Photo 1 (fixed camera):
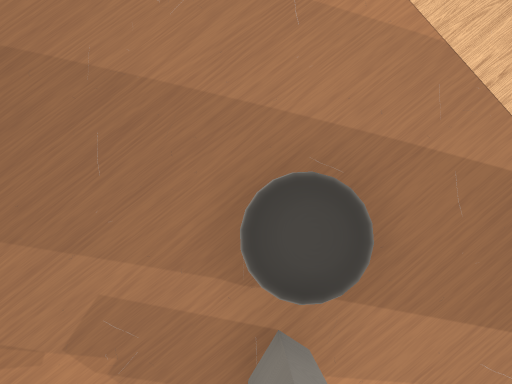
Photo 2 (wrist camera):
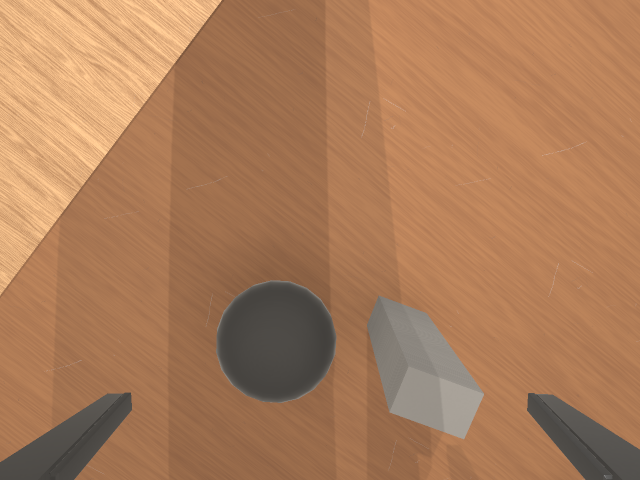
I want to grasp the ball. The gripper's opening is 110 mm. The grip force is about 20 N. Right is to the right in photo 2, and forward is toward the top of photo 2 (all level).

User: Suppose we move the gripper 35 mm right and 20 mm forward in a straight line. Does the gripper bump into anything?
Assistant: No.
